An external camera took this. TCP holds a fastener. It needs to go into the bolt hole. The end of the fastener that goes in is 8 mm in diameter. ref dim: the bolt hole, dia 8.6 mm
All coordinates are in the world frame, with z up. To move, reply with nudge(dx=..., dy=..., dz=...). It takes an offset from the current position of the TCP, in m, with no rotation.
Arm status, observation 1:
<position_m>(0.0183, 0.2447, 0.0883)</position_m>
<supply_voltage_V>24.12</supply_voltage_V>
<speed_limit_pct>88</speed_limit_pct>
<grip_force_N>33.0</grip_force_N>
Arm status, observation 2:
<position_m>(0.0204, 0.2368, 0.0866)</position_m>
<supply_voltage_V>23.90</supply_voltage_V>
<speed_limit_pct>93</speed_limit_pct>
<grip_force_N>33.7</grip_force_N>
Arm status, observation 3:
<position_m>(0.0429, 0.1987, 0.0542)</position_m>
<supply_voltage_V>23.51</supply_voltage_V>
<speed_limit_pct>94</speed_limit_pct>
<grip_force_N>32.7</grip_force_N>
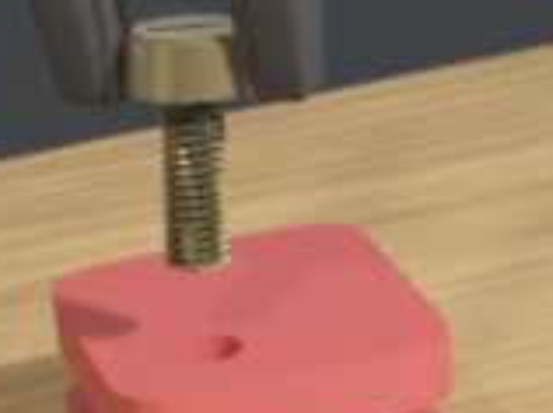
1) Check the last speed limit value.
94%
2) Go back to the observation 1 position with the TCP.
nudge(dx=-0.0246, dy=0.0460, dz=0.0341)
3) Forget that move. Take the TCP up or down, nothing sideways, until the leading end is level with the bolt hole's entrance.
nudge(dx=0.0000, dy=0.0000, dz=-0.0112)
